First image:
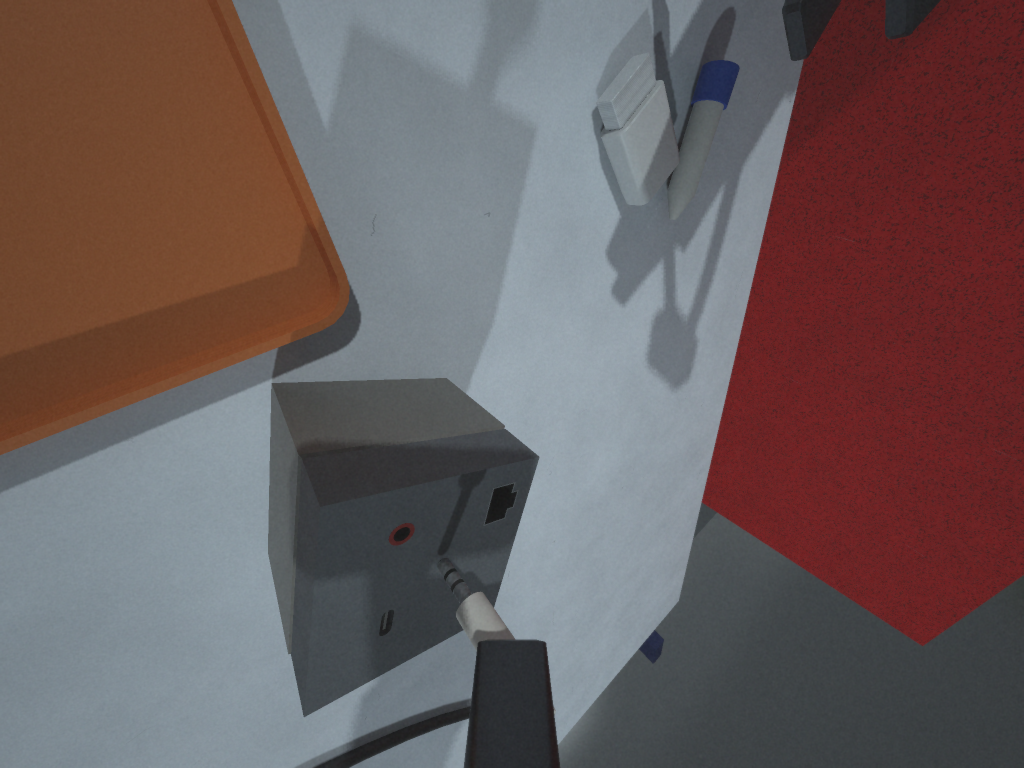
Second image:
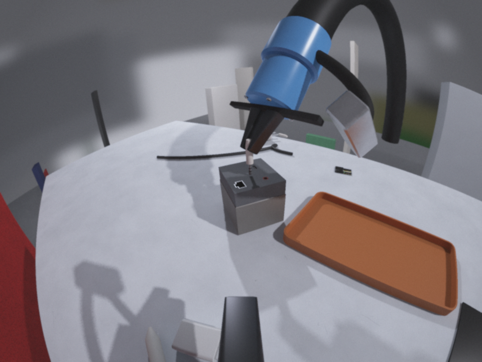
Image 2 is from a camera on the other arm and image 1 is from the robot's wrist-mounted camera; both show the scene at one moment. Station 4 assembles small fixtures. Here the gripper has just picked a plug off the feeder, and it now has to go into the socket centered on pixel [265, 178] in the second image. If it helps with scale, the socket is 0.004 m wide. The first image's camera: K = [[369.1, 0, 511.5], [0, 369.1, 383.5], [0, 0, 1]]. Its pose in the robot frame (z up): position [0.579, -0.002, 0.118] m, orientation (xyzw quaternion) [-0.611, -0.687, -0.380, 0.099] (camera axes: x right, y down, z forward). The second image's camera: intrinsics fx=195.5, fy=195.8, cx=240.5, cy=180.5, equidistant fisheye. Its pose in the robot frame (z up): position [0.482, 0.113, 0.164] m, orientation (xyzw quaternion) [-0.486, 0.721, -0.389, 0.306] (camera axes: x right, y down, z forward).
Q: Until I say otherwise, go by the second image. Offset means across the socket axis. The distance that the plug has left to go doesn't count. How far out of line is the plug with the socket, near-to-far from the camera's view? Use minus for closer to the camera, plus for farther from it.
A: +6.8 mm
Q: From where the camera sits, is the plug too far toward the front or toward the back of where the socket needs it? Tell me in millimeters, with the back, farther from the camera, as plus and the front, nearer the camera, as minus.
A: +6.8 mm
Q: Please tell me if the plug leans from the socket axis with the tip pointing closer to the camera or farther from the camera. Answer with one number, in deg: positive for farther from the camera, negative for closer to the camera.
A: 0
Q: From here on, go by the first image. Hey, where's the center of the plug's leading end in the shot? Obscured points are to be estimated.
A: [442, 561]
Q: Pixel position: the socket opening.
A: [401, 534]
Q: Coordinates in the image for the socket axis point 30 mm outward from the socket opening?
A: [469, 651]
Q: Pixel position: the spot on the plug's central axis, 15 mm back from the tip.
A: [472, 609]
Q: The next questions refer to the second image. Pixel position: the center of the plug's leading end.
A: [250, 174]
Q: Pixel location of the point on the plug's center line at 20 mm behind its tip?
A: [249, 157]
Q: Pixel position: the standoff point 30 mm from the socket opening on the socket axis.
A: [265, 152]
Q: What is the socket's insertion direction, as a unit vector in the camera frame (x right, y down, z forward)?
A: [0.06, 0.86, 0.51]
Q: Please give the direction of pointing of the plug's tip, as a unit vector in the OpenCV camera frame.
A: [0.06, 0.86, 0.51]
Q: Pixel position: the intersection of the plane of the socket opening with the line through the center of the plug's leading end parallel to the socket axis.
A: [250, 175]
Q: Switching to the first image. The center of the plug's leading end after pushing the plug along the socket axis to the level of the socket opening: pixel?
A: [439, 558]
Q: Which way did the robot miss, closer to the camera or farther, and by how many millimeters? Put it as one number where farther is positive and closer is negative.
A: +17.1 mm
